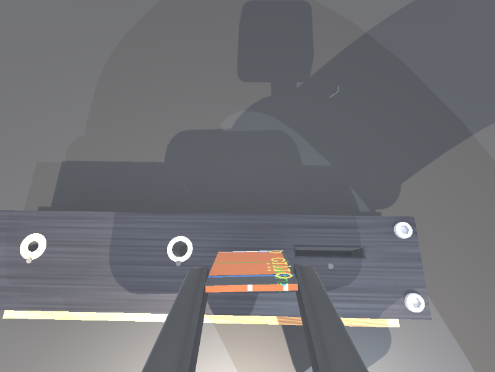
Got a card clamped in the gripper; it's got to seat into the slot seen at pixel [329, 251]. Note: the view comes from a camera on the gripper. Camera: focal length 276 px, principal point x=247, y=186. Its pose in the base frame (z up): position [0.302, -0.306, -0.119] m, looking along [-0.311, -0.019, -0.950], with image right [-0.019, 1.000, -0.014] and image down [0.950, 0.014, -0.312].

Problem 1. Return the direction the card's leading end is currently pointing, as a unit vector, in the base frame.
[-0.34, -0.01, -0.94]
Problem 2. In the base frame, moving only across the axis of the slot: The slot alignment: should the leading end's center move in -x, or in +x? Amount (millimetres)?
1.4 mm -x
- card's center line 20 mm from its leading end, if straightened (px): x=250, y=248
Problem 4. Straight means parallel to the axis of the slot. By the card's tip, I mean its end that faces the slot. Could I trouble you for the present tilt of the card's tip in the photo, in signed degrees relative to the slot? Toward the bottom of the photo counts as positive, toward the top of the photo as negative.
-20°
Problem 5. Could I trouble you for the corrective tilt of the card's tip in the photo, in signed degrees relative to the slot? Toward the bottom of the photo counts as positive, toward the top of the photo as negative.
+20°
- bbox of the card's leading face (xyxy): [218, 250, 283, 257]
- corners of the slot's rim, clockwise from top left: x=295, y=246, x=362, y=247, x=364, y=257, x=295, y=255
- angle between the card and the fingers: 22°
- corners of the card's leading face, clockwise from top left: x=218, y=251, x=283, y=250, x=283, y=255, x=218, y=257
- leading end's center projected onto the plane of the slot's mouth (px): x=250, y=254
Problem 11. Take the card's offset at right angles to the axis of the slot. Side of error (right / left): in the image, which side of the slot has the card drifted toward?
Left
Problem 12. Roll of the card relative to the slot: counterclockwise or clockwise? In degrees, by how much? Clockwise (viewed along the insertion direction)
2° counterclockwise
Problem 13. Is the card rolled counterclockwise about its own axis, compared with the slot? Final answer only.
yes
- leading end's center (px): x=250, y=253
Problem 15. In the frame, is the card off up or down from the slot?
down
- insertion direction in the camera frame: [0.01, 0.31, 0.95]
